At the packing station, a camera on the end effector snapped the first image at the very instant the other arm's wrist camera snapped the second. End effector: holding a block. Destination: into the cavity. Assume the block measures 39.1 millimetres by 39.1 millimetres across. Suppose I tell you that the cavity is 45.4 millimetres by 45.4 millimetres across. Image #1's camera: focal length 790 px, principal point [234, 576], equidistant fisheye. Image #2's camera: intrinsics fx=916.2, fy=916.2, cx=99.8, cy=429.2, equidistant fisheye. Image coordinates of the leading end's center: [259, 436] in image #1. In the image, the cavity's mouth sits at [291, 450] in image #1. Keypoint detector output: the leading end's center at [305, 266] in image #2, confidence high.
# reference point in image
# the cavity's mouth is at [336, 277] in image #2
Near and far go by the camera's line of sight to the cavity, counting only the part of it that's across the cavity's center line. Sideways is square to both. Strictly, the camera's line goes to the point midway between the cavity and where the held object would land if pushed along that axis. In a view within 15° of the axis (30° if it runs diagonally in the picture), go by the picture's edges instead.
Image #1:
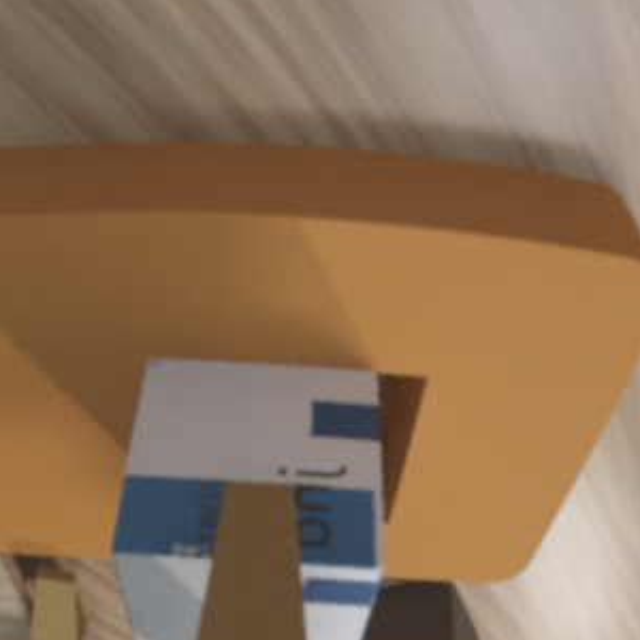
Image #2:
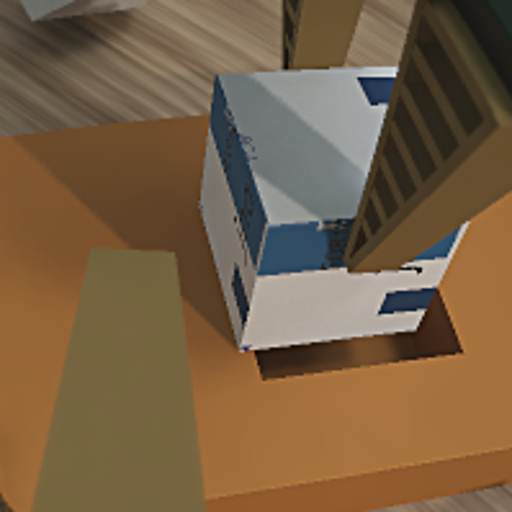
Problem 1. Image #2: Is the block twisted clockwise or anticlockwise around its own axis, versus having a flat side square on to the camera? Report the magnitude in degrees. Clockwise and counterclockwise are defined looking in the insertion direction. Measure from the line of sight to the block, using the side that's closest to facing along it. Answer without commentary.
Anticlockwise, 29°

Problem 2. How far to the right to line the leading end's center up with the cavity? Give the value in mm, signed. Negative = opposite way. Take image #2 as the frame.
7.2

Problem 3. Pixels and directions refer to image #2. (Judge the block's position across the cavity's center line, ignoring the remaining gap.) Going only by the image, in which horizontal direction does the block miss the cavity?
Leftward

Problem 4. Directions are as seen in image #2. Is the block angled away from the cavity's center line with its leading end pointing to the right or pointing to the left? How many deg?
0°

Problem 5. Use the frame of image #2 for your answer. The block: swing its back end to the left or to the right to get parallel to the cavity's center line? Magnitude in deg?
0°
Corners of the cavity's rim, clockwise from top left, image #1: [166, 360], [428, 376], [389, 523], [182, 510]
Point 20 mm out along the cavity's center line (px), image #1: [287, 536]
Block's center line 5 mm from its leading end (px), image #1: [258, 456]
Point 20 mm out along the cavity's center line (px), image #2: [356, 218]
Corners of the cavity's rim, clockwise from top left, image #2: [212, 208], [396, 191], [463, 353], [262, 380]
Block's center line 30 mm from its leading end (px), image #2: [332, 172]
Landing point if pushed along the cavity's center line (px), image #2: [305, 266]
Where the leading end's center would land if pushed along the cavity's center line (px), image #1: [259, 435]
